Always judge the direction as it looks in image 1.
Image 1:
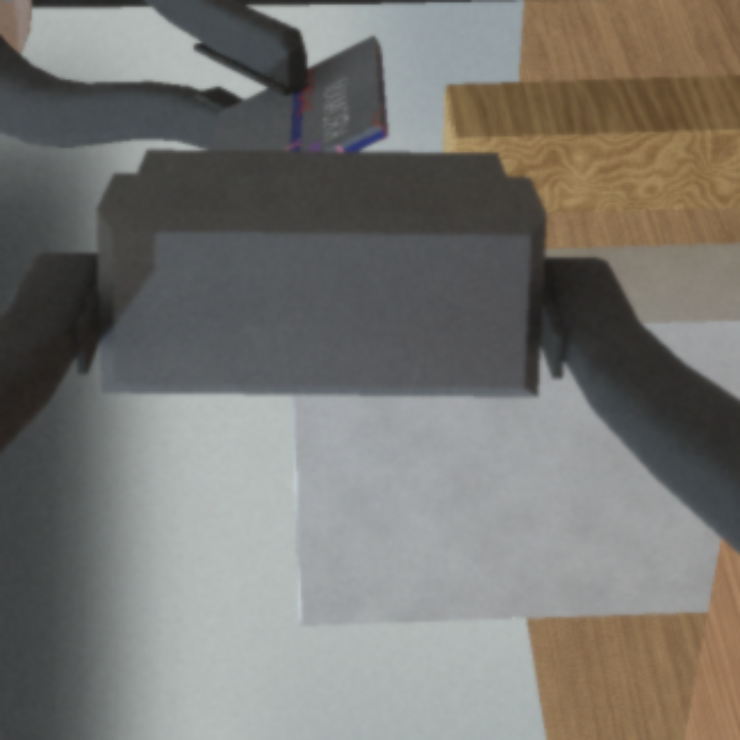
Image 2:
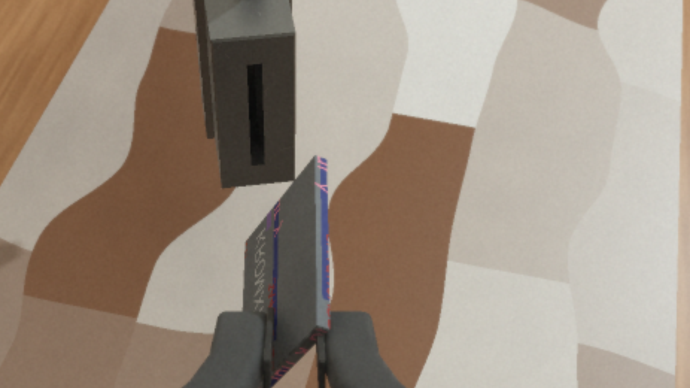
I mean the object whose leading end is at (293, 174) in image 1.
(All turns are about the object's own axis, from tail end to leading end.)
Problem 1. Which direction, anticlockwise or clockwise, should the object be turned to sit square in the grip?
Clockwise

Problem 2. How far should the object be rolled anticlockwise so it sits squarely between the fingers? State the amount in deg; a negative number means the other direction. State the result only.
-28
